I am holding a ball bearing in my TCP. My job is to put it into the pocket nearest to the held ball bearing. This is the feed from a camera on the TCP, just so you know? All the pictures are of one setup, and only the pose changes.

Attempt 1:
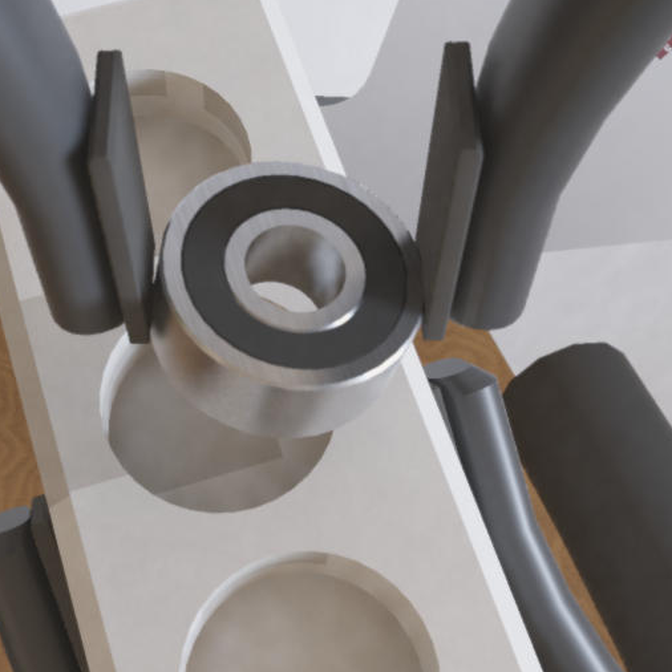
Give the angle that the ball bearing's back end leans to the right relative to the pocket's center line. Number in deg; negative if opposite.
8.6
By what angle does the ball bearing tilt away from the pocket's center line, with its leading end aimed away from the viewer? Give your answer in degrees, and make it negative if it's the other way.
-7.3
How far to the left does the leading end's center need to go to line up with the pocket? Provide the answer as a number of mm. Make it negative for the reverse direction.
4.9
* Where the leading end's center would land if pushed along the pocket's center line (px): (271, 370)

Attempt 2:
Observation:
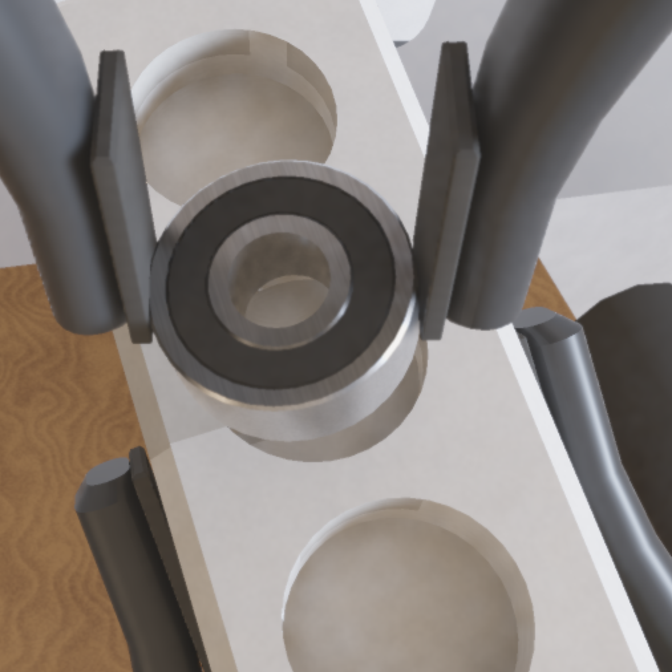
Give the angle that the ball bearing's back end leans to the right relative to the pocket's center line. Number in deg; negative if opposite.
-6.9
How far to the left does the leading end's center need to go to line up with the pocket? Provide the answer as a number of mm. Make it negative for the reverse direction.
-1.9
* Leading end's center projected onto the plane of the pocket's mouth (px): (291, 367)

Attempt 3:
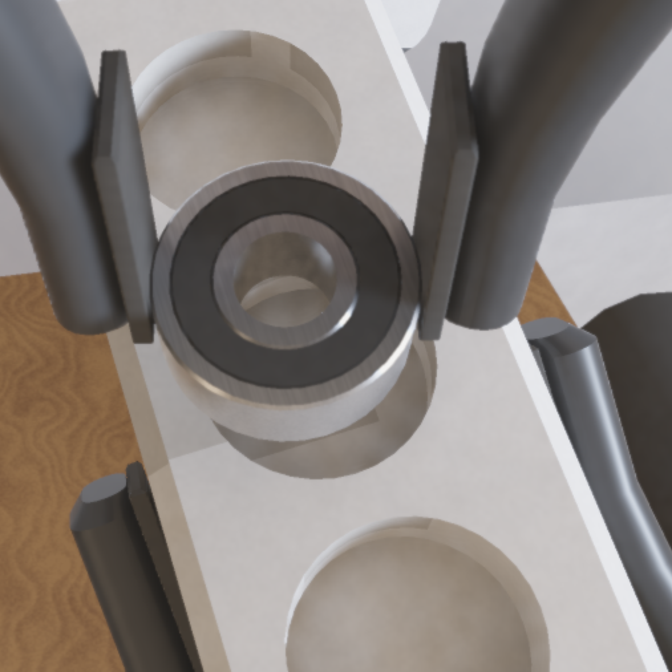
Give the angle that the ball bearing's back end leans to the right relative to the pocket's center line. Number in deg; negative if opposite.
0.0
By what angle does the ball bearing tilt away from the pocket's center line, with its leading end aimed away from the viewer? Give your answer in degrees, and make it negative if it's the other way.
0.0
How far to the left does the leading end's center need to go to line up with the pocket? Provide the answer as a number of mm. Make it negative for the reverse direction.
-2.9
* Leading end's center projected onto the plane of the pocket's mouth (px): (285, 354)

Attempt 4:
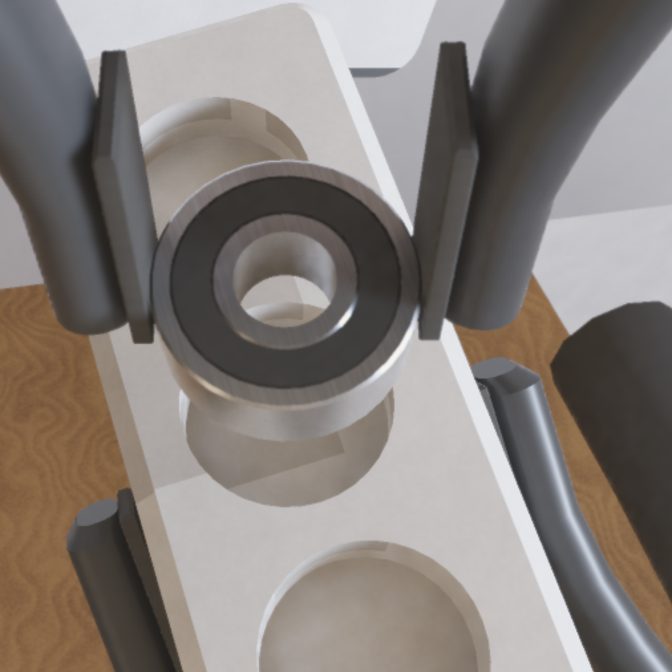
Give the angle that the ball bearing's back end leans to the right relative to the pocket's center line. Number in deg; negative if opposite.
0.0
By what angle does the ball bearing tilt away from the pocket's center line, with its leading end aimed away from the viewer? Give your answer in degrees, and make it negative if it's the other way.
0.0
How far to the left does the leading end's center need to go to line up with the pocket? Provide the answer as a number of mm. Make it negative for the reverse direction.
0.0
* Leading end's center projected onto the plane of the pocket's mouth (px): (286, 401)

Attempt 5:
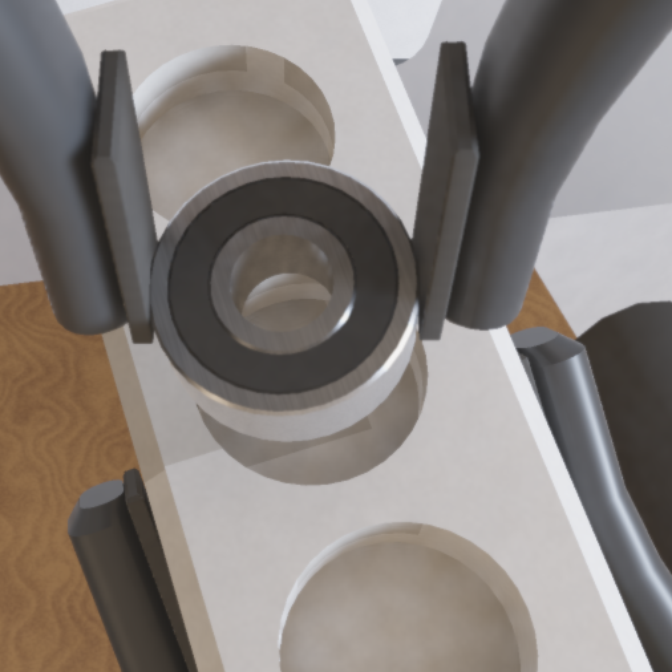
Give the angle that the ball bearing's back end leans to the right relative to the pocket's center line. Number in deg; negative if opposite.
-3.7
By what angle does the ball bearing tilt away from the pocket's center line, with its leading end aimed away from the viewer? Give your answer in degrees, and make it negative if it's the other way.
3.3
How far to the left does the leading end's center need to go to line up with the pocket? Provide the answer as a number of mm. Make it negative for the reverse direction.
-1.9
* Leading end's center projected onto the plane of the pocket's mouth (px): (289, 363)

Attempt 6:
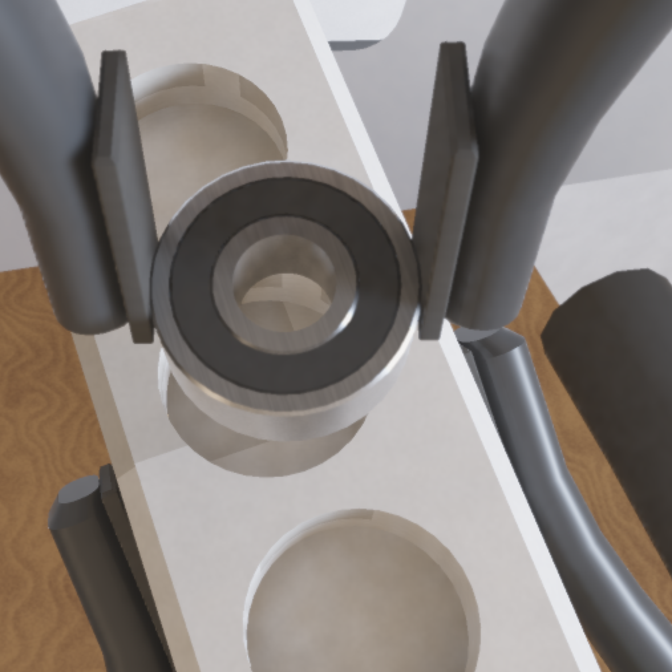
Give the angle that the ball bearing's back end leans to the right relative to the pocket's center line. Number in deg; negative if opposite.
-0.5
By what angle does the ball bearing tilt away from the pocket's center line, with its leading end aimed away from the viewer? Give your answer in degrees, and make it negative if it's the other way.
2.0
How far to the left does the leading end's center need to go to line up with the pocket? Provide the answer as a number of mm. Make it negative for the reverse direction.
2.0
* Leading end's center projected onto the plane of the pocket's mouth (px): (287, 386)

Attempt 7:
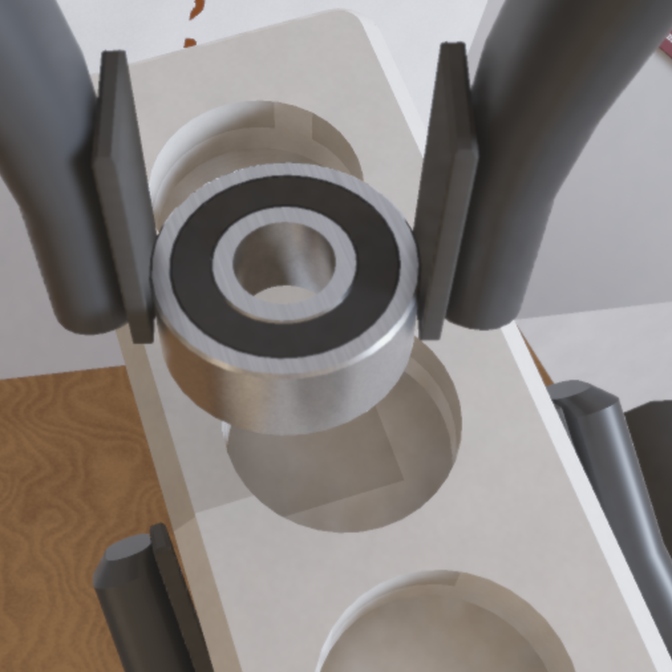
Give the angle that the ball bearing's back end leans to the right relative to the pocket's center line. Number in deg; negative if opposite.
-0.7
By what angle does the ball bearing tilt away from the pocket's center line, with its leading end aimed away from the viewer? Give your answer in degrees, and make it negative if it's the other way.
-7.8
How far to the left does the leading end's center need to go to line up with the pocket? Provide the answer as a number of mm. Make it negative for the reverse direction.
-5.3
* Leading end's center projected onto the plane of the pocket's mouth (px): (287, 383)
